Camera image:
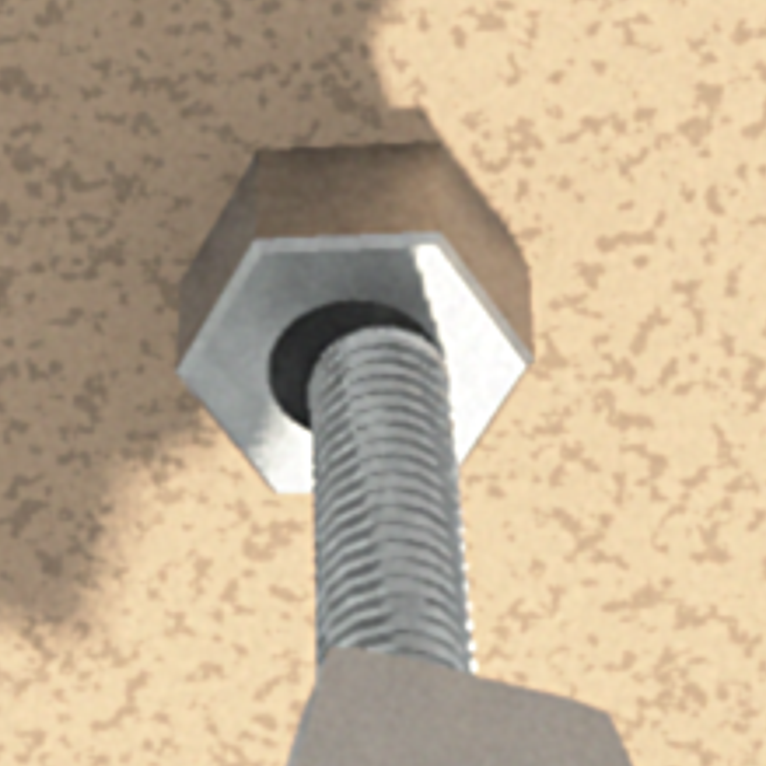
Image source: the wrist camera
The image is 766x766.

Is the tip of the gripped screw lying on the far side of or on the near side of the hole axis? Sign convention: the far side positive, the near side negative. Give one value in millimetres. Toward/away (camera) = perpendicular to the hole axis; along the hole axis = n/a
0
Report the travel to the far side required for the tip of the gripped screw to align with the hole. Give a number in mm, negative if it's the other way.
0
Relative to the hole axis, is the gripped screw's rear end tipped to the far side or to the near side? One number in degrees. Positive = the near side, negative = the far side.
5
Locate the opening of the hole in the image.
[354, 372]
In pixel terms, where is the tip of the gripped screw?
[381, 385]
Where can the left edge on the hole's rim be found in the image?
[266, 372]
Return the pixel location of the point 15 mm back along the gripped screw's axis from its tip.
[391, 590]
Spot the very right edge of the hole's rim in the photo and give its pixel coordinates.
[442, 372]
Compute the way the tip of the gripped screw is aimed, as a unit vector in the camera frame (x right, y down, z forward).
[0.02, -0.60, 0.80]
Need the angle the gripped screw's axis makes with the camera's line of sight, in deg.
31 deg
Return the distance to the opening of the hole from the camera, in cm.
15.9 cm
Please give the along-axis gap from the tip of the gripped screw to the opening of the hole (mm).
0 mm
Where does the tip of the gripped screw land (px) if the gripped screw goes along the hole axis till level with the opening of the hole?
[381, 380]
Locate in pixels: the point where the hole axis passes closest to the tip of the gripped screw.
[354, 377]
